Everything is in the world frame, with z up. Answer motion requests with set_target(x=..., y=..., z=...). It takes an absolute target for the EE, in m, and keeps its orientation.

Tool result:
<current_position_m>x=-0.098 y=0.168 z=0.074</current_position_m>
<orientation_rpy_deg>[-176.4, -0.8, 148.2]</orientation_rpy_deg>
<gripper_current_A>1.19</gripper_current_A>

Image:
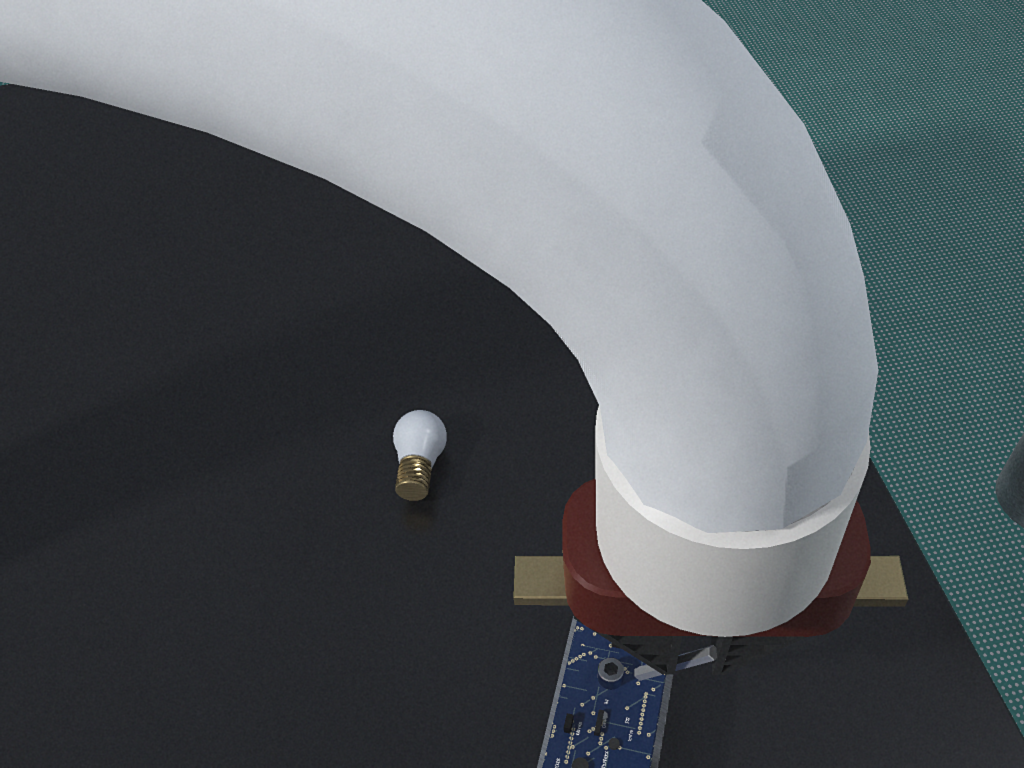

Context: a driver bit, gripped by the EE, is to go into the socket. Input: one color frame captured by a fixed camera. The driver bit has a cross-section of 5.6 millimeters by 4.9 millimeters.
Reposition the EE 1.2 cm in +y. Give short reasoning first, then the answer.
Now at x=-0.098 y=0.168 z=0.074
Move by x=0.000 y=0.012 z=0.000
x: -0.098 + 0.000 = -0.098
y: 0.168 + 0.012 = 0.180
z: 0.074 + 0.000 = 0.074
=> set_target(x=-0.098, y=0.180, z=0.074)

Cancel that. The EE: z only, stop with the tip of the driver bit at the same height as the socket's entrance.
set_target(x=-0.098, y=0.168, z=0.066)
